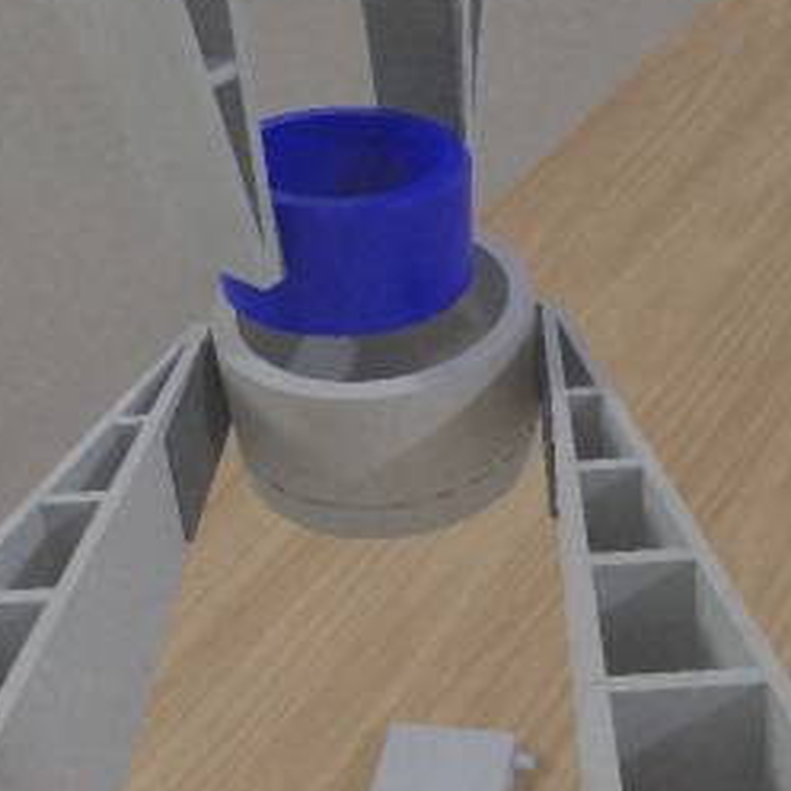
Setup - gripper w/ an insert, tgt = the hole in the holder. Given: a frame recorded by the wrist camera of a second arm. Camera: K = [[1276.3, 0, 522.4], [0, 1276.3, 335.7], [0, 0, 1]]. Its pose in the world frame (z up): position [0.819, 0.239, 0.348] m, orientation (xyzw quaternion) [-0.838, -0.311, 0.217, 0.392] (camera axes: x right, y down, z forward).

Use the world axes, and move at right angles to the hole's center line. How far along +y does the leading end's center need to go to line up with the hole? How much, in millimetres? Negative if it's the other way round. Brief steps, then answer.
Move right ≈ 2.7 mm, along [0.58, 0.81, -0.07]
Move to the far side ≈ -1.4 mm, along [-0.82, 0.58, 0.01]
y: 2.7 × 0.81 + -1.4 × 0.58 = 1.4 mm
=> 1.4
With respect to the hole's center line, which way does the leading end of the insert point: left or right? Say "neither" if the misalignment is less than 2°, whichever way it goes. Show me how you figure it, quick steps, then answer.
Leading end at (348, 271)
10 mm back along its center line: (343, 201)
If it were straight, that would be at (337, 204)
The difference has a component of 6.4 px right
At about 8.11 px/mm, that's 6.4 / 8.11 = 0.8 mm
Its rear end leans asin(0.8 / 10) = 5° that way, so its leading end points left
=> Left
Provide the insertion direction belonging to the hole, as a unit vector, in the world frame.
[-0.05, -0.06, -1.00]
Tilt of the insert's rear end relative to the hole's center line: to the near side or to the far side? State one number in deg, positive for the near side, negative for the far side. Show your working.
Leading end at (348, 271)
10 mm back along its center line: (343, 201)
If it were straight, that would be at (337, 204)
The difference has a component of 3.0 px to the far side
At about 4.05 px/mm, that's 3.0 / 4.05 = 0.7 mm
Its rear end leans asin(0.7 / 10) = 4° that way, so its leading end points to the near side
=> -4
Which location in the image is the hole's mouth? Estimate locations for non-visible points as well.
(373, 296)
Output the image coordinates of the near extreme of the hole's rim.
(386, 379)
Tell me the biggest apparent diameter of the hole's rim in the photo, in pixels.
274
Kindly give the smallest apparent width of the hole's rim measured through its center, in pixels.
154
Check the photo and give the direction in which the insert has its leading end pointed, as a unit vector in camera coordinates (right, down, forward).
[-0.02, 0.85, 0.53]
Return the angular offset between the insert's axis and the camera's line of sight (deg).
61
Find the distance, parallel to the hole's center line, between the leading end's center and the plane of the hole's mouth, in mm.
3.5 mm
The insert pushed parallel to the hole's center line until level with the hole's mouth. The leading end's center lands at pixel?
(351, 293)
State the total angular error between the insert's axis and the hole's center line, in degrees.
6
